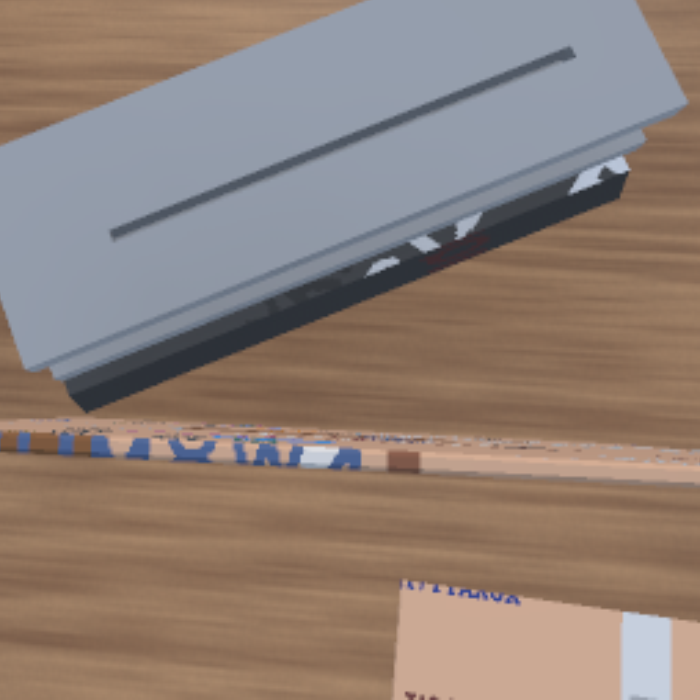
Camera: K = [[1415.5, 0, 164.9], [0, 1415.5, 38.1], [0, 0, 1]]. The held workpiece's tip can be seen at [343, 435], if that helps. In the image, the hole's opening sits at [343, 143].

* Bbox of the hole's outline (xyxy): [116, 48, 568, 239]
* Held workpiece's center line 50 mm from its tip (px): [400, 446]
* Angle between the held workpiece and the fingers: 47°
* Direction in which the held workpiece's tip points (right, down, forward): [0.04, 0.25, 0.97]
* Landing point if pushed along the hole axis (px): [342, 435]
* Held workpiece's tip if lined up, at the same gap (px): [343, 139]
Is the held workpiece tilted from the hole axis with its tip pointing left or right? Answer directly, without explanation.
Left
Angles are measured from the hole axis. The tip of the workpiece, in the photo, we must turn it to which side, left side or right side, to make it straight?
right
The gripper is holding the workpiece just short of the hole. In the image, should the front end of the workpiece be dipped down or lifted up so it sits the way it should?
down
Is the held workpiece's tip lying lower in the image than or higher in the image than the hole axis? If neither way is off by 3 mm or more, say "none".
Lower
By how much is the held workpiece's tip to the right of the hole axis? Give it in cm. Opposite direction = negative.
-0.11
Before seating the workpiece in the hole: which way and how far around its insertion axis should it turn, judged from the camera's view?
counterclockwise 24°
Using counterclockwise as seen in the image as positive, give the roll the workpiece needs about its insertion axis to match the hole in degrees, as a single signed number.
24
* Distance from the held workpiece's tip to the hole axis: 3.07 cm
